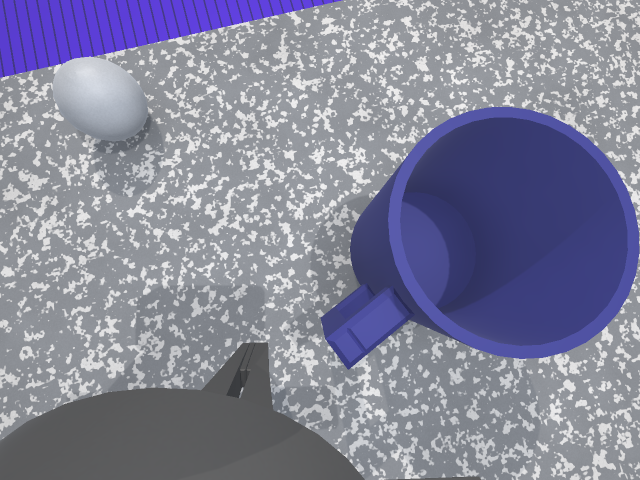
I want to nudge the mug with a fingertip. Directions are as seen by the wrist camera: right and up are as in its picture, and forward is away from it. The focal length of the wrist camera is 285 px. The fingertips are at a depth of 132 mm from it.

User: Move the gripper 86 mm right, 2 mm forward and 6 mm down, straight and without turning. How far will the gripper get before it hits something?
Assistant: All the way
